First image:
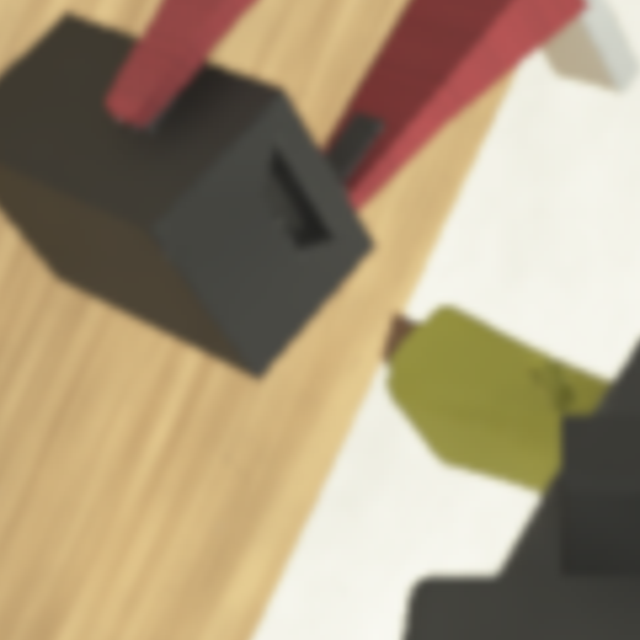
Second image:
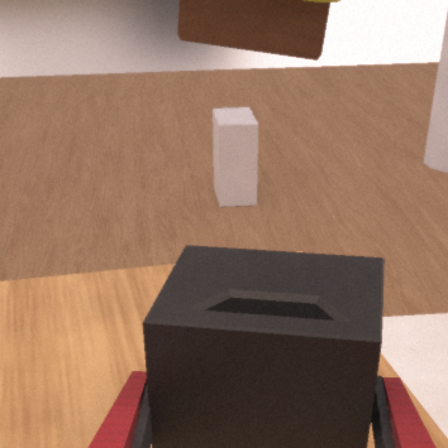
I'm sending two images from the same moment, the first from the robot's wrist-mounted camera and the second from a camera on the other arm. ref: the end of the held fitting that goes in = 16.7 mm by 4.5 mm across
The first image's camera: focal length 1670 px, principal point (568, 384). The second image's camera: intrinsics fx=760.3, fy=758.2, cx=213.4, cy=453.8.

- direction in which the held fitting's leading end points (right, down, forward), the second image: [-0.10, 0.78, 0.62]
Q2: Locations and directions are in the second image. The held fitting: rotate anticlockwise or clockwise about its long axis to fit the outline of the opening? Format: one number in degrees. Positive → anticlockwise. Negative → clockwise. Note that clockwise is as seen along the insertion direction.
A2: -1
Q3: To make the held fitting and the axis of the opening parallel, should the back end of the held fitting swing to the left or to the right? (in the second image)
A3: left
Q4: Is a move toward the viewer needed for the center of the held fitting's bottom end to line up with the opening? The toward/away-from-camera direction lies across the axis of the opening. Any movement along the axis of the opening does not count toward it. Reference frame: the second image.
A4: yes
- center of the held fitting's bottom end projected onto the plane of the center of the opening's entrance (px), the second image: (247, 264)
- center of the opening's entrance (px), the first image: (298, 208)
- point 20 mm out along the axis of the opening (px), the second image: (277, 137)
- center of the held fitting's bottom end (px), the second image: (250, 47)
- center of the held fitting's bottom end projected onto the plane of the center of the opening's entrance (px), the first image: (256, 299)
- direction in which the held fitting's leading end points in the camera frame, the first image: [-0.72, -0.27, 0.64]
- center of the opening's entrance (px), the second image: (270, 303)
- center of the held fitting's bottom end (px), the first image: (413, 371)
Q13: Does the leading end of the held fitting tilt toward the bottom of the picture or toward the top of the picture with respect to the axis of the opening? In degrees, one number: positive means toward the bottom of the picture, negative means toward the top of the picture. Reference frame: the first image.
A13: 2
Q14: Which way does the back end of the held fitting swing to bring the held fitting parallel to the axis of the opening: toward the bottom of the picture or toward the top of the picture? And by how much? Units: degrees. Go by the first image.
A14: down, 2°
